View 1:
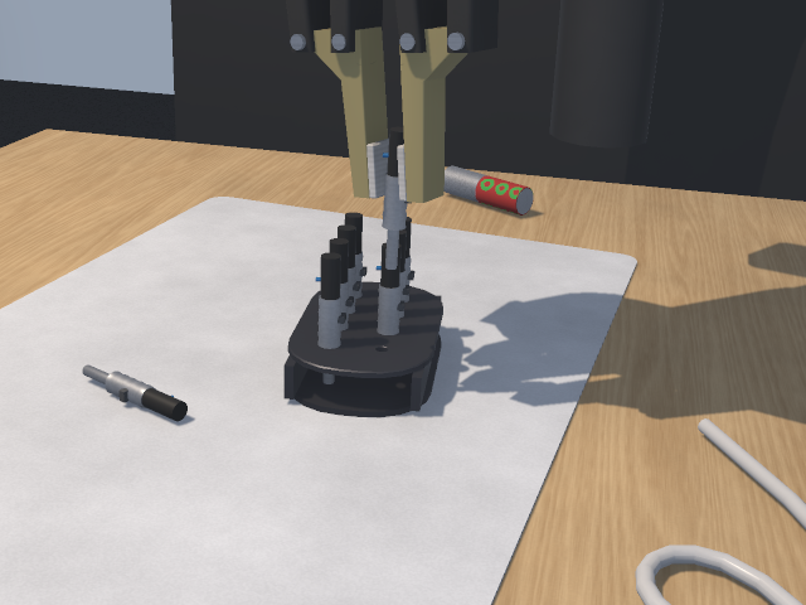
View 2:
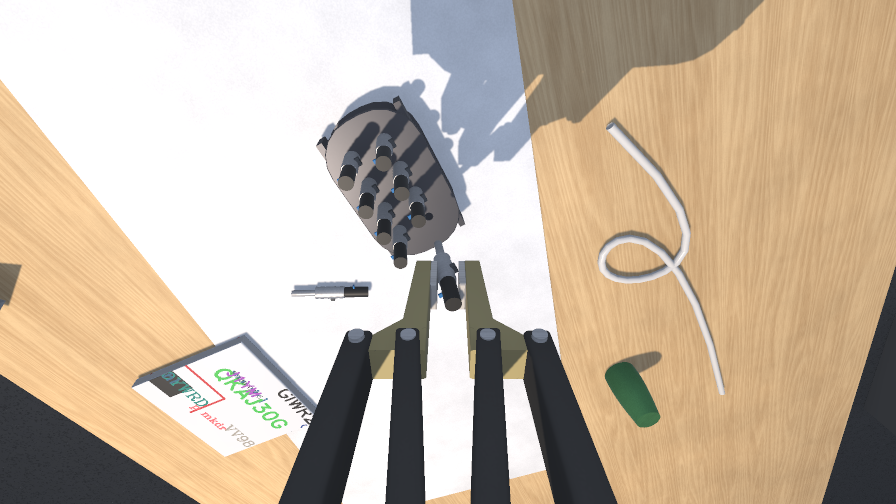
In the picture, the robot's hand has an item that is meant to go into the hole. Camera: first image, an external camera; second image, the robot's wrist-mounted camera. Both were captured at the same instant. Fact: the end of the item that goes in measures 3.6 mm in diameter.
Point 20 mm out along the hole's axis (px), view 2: (432,236)
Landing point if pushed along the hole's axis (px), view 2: (432,215)

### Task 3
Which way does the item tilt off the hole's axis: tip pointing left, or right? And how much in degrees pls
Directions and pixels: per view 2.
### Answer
2 deg left
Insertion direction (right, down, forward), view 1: [-0.04, 0.93, 0.37]
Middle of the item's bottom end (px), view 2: (437,243)
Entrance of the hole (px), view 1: (382,348)
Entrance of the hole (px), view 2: (428,216)
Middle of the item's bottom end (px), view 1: (390,267)
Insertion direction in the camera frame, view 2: [-0.12, -0.52, 0.84]
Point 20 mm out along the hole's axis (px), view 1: (384,289)
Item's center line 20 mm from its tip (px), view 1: (395,205)
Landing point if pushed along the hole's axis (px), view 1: (387,350)
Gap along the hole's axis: 27.5 mm
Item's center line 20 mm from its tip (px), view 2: (444,268)
